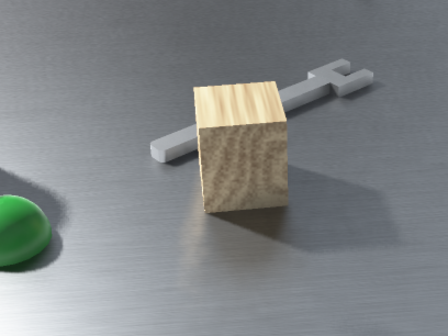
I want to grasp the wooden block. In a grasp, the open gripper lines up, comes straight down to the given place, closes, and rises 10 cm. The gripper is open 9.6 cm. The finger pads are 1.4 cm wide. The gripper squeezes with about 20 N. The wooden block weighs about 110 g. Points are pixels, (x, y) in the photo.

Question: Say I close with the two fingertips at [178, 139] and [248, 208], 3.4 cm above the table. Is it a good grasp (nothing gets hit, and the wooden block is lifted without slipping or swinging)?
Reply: No
